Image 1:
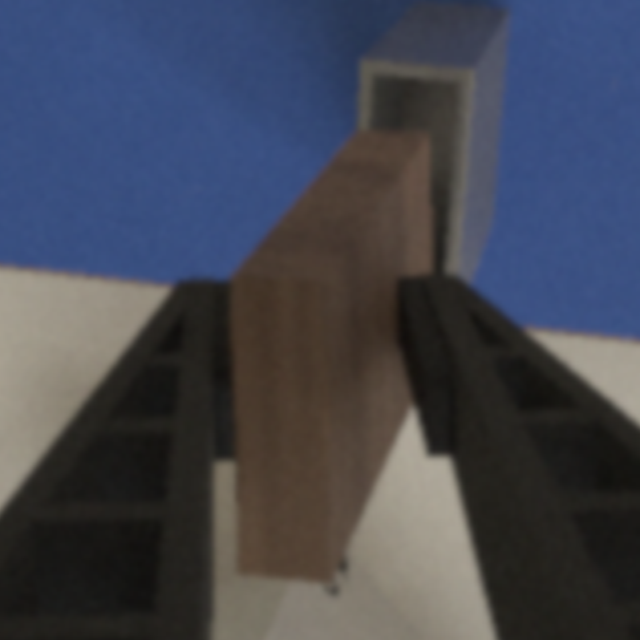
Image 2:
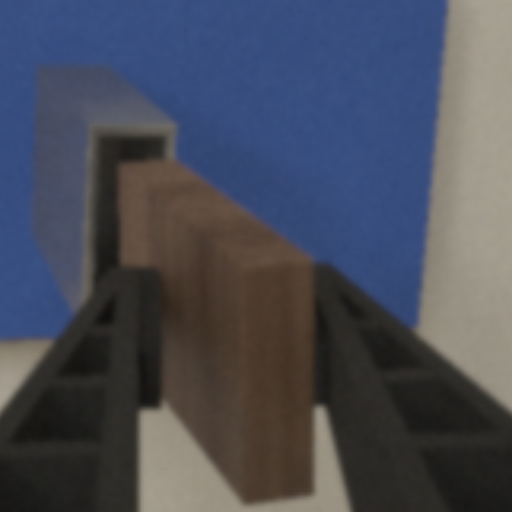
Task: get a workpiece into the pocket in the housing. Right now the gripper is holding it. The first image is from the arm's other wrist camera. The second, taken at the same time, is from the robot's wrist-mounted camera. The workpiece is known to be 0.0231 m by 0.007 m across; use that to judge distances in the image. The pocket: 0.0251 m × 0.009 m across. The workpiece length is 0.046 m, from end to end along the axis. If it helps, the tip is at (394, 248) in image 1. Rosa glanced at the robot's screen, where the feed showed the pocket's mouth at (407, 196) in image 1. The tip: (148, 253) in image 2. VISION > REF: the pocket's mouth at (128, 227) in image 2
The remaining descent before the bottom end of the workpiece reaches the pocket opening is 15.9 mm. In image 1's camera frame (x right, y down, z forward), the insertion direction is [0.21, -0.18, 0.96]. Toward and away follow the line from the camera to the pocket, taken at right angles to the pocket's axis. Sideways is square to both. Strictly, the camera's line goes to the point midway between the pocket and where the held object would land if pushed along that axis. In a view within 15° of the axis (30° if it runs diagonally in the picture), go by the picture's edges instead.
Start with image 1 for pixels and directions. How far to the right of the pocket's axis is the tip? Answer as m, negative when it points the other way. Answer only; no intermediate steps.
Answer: 0.001
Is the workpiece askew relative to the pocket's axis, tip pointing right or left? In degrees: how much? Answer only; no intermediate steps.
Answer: 1° right
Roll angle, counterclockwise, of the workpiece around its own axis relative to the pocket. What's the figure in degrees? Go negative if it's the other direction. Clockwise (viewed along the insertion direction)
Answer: 4
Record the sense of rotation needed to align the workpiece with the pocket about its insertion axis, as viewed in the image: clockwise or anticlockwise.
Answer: clockwise
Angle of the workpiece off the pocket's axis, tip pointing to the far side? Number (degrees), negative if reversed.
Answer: -3
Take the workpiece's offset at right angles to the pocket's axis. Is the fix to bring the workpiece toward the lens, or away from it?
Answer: Toward the lens, 1 mm.
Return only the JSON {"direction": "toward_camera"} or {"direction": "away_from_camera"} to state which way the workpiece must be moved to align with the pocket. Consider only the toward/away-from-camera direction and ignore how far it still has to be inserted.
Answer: {"direction": "toward_camera"}
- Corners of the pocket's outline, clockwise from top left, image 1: (372, 73), (460, 81), (442, 317), (356, 307)
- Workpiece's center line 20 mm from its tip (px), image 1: (352, 315)
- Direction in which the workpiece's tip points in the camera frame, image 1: [0.25, -0.21, 0.94]
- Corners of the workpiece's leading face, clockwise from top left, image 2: (117, 163), (174, 158), (178, 341), (123, 347)
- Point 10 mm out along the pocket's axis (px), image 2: (145, 249)
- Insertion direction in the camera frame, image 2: [-0.23, -0.21, 0.95]
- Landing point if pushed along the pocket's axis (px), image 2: (122, 218)
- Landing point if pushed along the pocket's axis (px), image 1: (415, 208)
